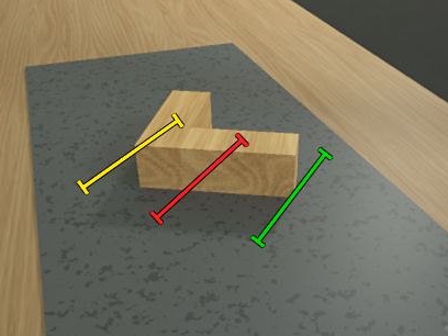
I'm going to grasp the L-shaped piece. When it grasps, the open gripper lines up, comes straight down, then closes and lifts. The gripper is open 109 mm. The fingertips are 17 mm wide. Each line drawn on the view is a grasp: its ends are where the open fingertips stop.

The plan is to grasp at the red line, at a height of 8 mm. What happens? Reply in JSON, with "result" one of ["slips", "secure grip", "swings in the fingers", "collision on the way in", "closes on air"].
{"result": "secure grip"}
